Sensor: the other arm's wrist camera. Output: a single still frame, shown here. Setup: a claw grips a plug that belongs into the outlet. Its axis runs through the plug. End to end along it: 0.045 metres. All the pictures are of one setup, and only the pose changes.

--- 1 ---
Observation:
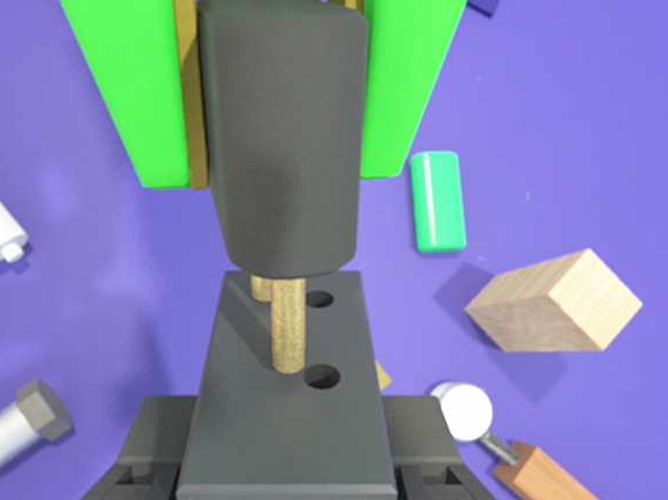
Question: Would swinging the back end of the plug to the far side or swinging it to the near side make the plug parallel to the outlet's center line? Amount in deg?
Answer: 3° to the near side
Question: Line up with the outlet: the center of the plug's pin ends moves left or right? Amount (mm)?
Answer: 6.7 mm right
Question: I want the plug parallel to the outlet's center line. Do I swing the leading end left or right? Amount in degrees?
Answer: 0°
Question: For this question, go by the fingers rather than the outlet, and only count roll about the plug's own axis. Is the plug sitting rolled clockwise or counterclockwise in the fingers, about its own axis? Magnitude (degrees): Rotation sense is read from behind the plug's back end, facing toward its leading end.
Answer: 5° counterclockwise
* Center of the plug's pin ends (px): (276,328)
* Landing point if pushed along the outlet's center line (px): (276,334)

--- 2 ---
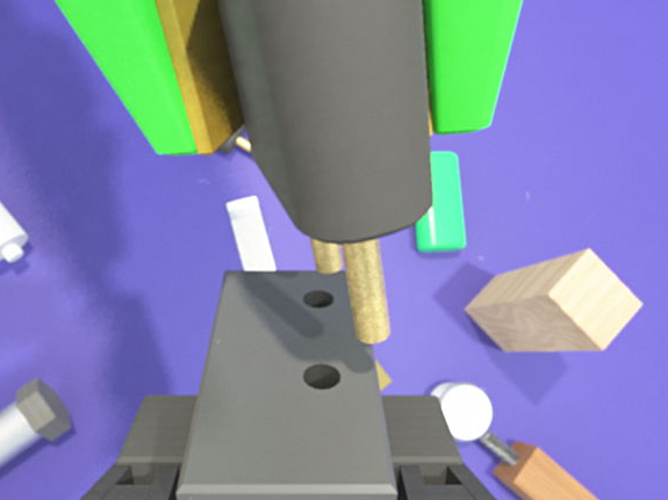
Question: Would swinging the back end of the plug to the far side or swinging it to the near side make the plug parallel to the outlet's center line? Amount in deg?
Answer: 0°
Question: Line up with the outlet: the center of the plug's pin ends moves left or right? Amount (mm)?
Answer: 4.1 mm left
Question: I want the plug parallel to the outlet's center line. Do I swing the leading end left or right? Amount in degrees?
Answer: 10° left
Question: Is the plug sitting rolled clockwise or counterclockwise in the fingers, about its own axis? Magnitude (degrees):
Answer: 31° counterclockwise
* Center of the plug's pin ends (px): (349,298)
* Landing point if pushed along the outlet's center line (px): (347,342)

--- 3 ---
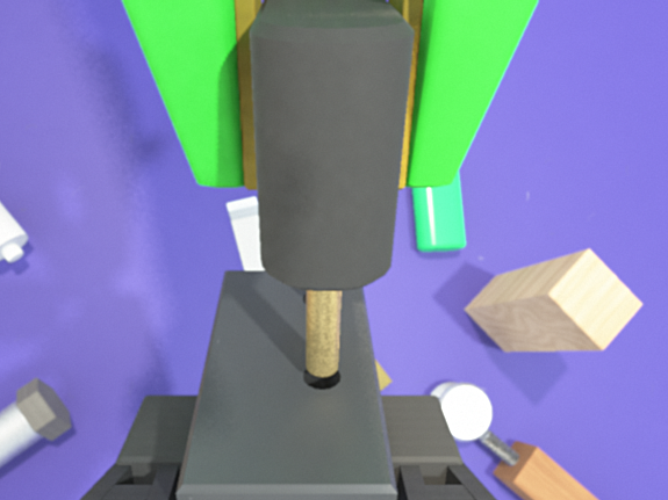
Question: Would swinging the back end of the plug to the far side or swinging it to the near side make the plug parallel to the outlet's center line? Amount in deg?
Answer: 0°
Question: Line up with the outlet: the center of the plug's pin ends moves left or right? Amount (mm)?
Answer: 0.0 mm
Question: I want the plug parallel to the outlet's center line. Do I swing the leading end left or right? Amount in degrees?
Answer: 0°
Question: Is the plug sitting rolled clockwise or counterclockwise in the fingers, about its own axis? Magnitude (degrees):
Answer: 0°
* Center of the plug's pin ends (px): (320,326)
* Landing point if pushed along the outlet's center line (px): (320,334)

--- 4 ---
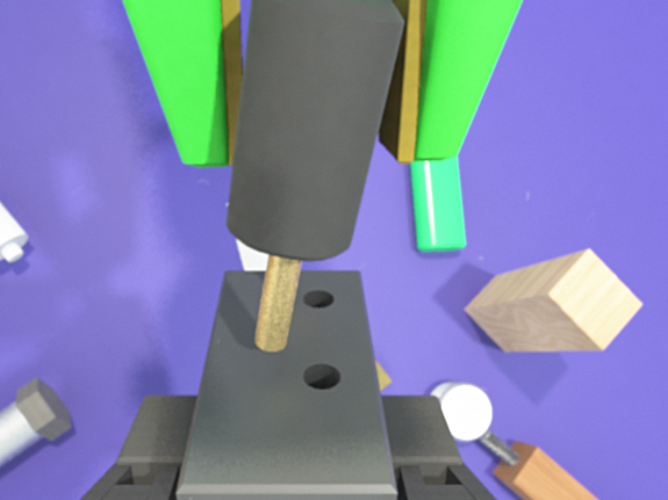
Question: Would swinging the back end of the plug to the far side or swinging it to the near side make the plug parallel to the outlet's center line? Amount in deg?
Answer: 2° to the near side
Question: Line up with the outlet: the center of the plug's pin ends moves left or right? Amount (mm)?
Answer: 6.4 mm right
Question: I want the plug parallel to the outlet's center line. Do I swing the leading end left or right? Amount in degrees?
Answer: 10° right
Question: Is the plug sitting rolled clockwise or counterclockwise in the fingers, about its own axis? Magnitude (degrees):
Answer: 11° clockwise
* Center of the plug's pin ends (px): (278,308)
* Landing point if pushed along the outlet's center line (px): (278,323)

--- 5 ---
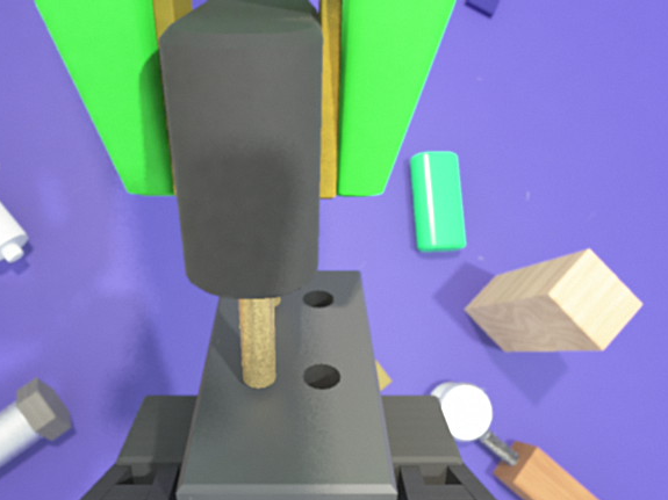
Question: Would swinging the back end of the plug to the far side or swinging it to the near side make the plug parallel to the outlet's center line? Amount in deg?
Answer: 2° to the near side
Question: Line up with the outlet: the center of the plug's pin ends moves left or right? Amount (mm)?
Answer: 8.5 mm right
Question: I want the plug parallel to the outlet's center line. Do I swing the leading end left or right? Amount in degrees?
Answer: 0°
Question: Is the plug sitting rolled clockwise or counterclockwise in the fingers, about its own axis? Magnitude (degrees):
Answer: 0°
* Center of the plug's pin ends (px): (263,338)
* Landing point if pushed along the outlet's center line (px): (263,340)

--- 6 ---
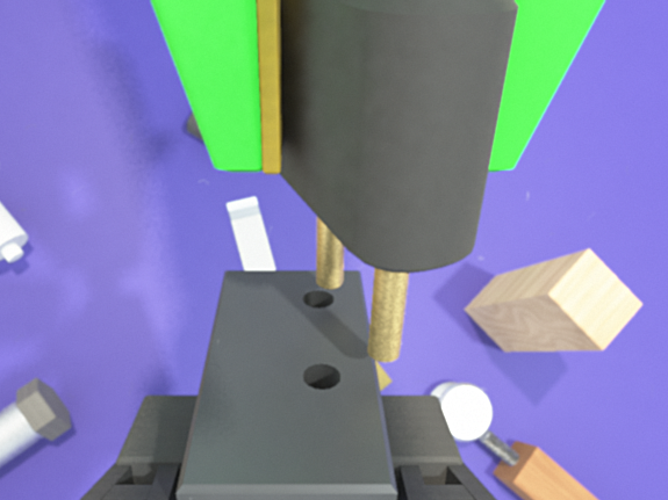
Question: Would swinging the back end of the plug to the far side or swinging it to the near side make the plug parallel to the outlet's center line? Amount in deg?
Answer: 0°
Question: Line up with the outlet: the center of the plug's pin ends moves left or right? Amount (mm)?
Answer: 5.0 mm left
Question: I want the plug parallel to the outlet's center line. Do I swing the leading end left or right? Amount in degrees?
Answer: 0°
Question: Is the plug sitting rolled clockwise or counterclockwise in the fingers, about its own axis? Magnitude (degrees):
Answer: 21° counterclockwise
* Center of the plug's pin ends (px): (354,316)
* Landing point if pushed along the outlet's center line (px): (352,334)

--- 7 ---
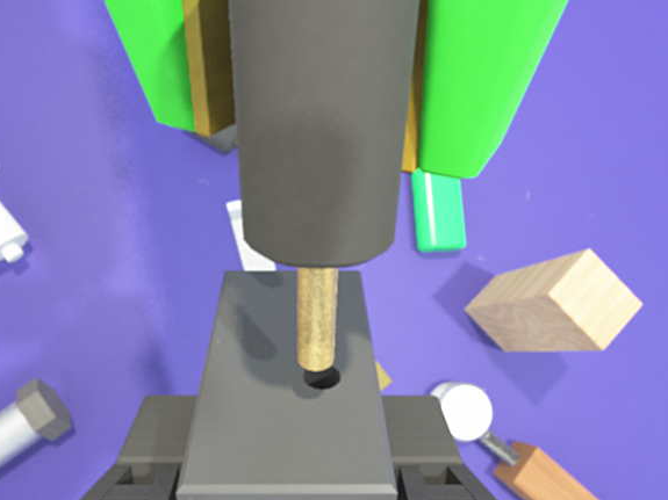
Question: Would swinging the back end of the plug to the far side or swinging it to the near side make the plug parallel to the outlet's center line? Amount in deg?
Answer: 0°
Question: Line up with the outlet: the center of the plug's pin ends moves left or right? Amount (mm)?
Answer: 0.7 mm right
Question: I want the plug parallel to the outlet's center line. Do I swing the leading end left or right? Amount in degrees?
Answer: 0°
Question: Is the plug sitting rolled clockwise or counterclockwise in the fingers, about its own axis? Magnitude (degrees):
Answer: 27° counterclockwise
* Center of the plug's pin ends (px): (315,315)
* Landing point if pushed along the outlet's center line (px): (314,362)

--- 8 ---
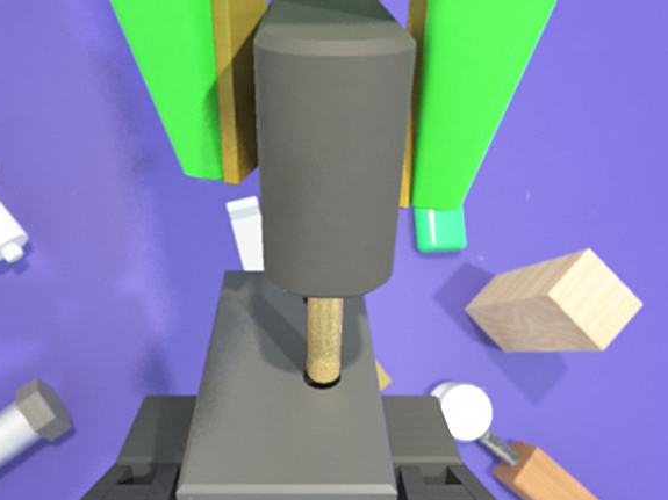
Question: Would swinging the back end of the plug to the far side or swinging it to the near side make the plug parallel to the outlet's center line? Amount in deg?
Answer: 0°
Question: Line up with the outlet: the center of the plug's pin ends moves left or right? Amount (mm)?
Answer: 0.2 mm left
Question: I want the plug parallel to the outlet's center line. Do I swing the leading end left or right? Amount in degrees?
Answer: 0°
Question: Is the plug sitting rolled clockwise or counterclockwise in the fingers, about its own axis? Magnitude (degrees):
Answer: 19° counterclockwise
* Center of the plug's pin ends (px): (321,332)
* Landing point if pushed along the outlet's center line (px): (321,334)
